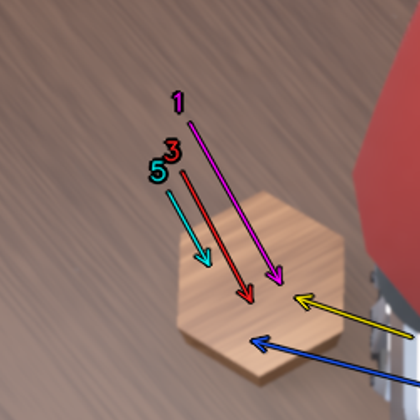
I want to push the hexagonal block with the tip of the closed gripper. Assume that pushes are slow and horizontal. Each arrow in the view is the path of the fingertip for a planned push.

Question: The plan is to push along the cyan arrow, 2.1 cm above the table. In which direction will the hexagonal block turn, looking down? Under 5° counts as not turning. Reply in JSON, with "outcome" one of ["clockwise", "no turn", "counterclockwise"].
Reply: {"outcome": "counterclockwise"}
